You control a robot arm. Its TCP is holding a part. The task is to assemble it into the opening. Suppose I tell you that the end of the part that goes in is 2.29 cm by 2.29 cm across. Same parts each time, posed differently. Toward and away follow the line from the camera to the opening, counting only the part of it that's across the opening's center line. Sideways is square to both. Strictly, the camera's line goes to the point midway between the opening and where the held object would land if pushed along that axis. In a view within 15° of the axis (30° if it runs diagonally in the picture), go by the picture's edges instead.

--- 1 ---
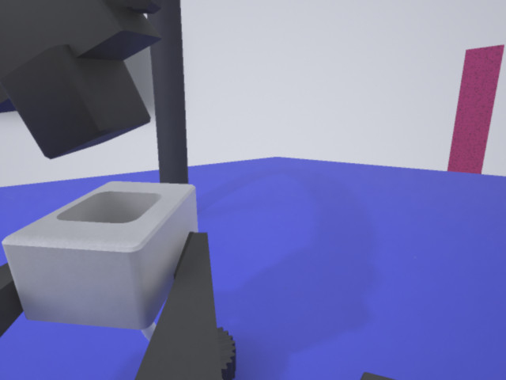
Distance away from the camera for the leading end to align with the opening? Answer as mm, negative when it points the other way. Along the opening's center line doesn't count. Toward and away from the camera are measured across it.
0
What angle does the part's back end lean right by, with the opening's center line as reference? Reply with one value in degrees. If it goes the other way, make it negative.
-18
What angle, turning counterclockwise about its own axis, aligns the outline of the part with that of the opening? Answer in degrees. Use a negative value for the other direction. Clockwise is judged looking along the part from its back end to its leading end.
8
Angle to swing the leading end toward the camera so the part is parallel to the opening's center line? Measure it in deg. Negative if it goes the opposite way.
-12
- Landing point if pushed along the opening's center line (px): (114, 205)

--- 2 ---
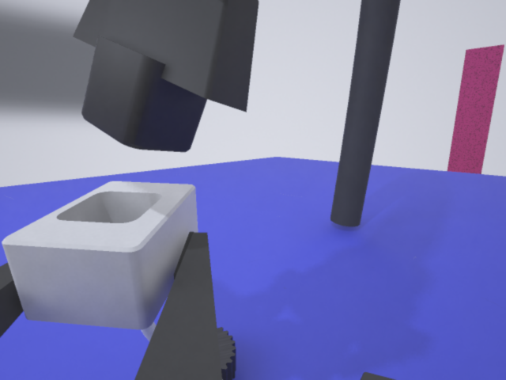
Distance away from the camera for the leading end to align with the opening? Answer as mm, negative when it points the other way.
4
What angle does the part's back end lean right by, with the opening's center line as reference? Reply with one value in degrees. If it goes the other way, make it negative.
20
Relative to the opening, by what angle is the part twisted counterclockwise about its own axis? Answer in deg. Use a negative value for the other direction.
-26
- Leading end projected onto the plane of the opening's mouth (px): (147, 205)

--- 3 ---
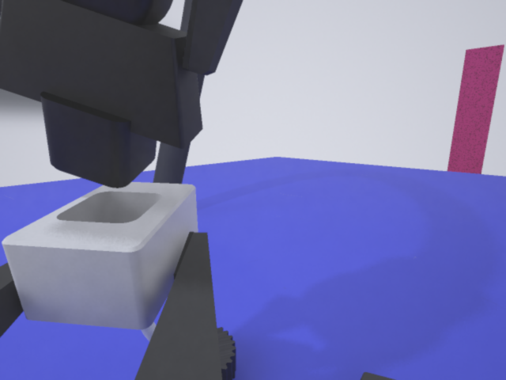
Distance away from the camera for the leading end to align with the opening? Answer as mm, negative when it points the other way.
-7
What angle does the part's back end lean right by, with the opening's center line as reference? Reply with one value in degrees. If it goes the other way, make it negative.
6
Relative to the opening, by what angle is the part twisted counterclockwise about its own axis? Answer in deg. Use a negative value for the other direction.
-2
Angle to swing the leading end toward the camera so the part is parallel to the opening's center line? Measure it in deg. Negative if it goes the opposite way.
20
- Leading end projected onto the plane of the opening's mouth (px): (113, 198)

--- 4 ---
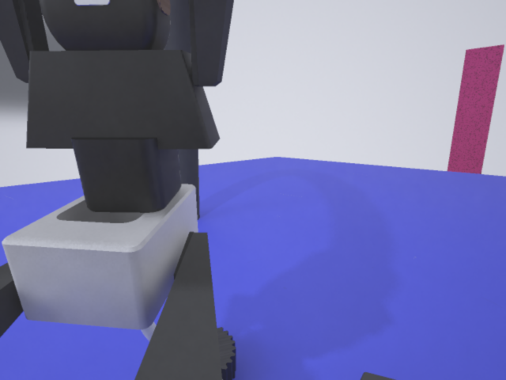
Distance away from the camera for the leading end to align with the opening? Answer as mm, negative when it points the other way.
-1
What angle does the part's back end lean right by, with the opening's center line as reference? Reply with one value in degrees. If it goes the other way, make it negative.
-1
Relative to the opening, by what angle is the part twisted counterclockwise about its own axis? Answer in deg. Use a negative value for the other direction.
3
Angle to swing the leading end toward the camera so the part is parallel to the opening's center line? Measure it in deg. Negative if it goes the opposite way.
1
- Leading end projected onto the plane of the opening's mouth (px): (139, 201)

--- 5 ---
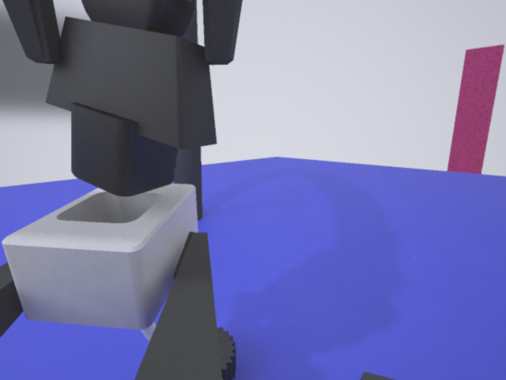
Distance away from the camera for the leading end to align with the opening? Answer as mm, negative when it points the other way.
-3
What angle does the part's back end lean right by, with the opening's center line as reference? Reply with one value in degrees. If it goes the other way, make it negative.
10
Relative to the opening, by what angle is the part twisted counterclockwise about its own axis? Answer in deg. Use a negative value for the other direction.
-20
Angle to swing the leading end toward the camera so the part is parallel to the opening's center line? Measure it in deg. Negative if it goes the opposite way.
6
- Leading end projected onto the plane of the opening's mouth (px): (129, 199)

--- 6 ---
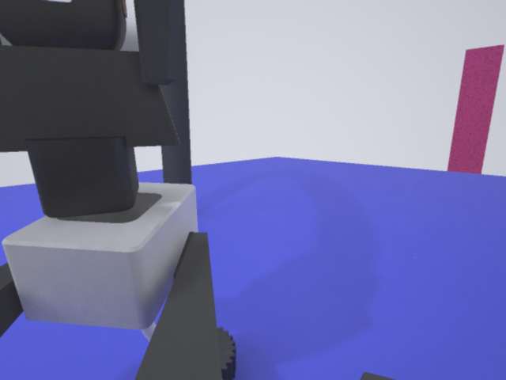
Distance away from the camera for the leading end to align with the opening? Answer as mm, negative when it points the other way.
-3
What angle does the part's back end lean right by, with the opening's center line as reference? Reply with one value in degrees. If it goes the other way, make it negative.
0
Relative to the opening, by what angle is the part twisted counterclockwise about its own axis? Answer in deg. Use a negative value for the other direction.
22
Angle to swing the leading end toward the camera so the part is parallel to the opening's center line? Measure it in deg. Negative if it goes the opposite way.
0
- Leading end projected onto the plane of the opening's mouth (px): (98, 204)

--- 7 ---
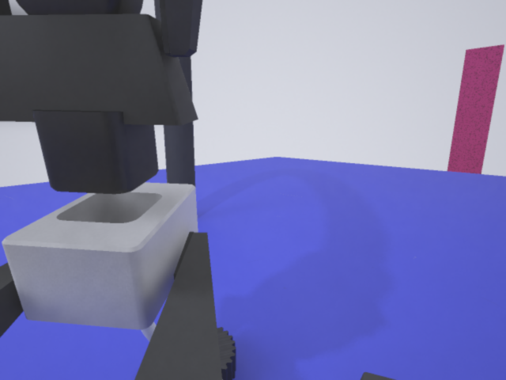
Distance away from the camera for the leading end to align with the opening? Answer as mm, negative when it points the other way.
0
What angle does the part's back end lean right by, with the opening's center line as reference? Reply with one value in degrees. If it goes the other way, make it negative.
0
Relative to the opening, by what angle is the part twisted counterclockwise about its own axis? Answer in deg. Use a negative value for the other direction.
0
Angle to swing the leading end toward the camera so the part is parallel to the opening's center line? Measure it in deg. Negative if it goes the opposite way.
0
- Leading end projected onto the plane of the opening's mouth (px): (114, 205)

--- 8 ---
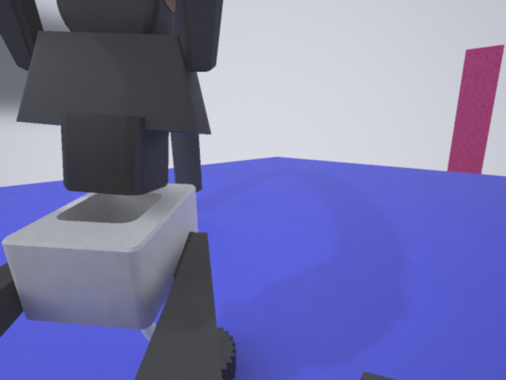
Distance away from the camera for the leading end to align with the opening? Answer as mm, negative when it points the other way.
0
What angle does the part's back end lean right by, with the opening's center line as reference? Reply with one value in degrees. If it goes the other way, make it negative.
7
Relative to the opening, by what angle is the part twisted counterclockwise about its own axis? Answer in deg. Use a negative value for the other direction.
0
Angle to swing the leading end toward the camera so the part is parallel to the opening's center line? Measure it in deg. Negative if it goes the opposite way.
-8
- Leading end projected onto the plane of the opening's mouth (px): (123, 203)
